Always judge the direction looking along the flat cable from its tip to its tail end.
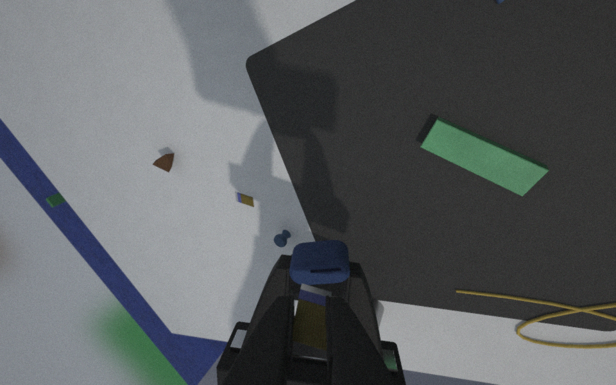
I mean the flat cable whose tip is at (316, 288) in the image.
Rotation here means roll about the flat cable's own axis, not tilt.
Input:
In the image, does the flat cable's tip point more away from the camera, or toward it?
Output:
away

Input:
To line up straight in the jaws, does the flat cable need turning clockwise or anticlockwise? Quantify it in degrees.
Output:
14 degrees clockwise
